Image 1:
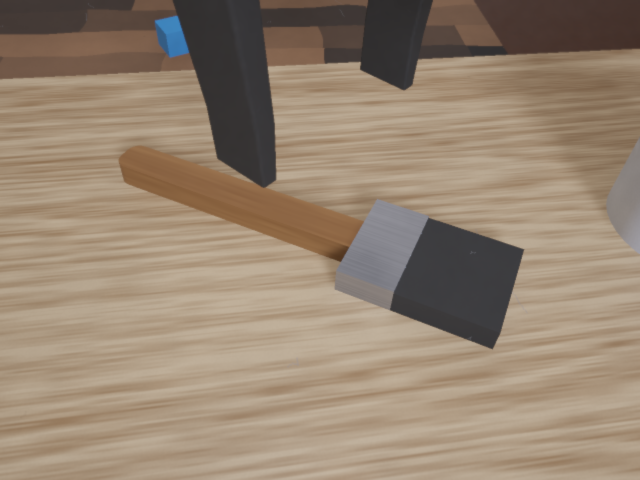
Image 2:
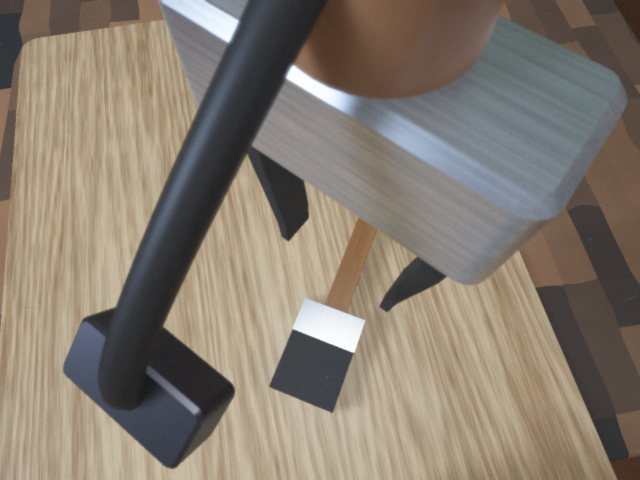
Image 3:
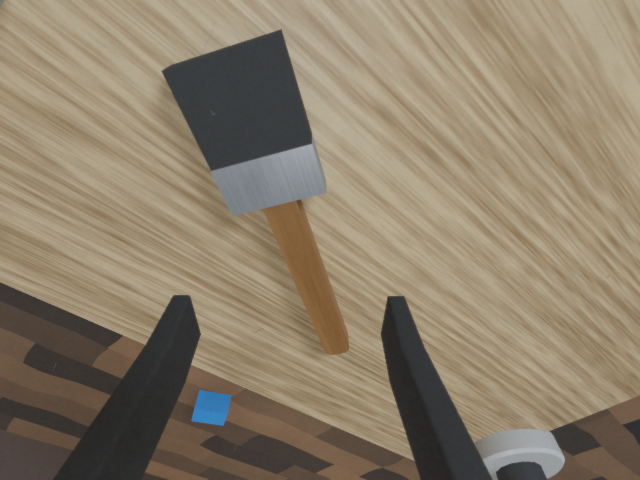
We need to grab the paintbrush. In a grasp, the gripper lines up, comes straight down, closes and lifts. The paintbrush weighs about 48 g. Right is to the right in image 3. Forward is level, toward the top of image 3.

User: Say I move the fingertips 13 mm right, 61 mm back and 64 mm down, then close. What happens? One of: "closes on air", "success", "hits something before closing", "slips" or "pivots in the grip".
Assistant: success

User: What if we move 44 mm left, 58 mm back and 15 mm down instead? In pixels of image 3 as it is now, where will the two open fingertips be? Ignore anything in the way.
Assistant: [142, 369] and [285, 369]

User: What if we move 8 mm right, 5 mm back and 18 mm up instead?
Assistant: [208, 362] and [411, 362]

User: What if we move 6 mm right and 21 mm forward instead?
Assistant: [201, 277] and [407, 277]

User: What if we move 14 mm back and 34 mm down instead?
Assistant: [220, 282] and [370, 282]
